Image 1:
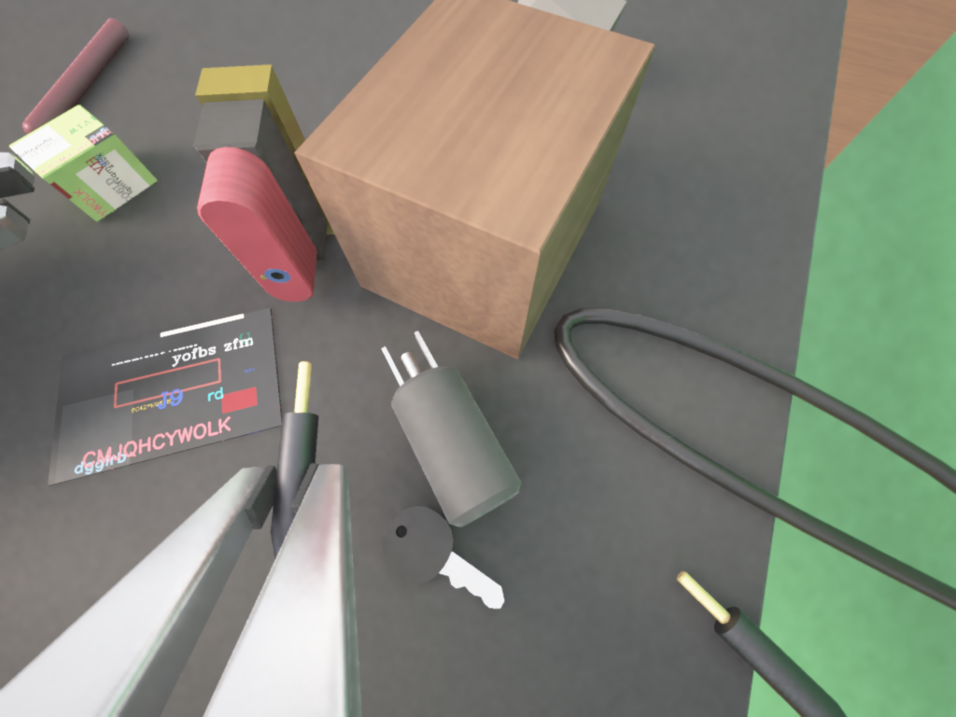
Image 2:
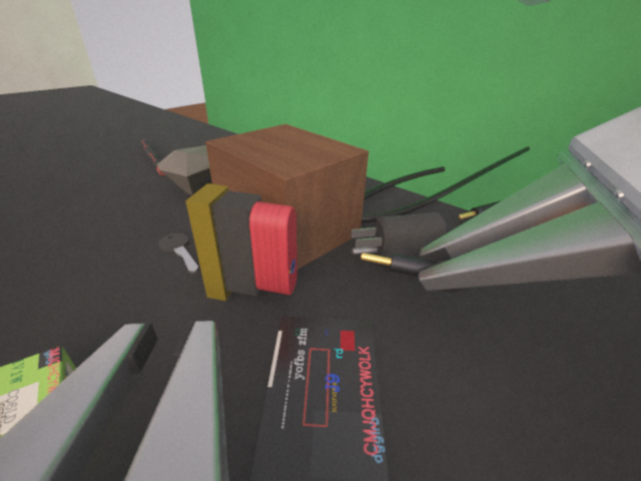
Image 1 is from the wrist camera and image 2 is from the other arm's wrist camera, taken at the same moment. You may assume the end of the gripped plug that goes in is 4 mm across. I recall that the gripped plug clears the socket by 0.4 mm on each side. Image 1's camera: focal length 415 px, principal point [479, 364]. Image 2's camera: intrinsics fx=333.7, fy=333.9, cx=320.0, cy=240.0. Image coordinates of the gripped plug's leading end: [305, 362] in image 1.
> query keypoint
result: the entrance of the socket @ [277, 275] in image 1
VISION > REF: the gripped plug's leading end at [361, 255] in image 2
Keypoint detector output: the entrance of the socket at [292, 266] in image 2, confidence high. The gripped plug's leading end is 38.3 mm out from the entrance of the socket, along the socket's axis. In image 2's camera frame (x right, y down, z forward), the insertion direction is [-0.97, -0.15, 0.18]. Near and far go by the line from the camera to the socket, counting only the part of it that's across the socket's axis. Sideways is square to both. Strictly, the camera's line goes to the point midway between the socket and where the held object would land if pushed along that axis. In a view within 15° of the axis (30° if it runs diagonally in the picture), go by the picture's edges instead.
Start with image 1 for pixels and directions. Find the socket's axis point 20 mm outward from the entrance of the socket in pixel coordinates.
[271, 323]

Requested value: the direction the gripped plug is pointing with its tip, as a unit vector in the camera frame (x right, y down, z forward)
[-0.06, -0.94, 0.33]

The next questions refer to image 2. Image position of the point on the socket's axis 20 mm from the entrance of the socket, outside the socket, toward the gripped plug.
[325, 272]

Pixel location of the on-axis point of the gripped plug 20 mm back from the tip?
[394, 262]

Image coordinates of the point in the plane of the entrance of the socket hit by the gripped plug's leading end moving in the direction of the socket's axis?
[300, 246]

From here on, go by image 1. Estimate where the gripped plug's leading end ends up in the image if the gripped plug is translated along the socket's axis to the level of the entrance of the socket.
[313, 266]

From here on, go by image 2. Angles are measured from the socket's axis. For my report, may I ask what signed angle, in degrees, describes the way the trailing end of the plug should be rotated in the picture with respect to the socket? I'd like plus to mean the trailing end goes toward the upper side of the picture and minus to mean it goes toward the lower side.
+3°

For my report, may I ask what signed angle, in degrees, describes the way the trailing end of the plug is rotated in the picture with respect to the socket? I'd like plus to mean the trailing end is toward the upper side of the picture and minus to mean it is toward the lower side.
-3°

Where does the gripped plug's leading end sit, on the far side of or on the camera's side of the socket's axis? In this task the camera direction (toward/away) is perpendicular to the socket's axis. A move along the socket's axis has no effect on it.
far side

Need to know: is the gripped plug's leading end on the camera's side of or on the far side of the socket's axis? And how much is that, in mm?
9 mm to the far side

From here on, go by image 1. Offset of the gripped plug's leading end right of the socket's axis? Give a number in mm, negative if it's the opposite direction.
+12

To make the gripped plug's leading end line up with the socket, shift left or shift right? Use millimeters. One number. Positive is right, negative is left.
-12
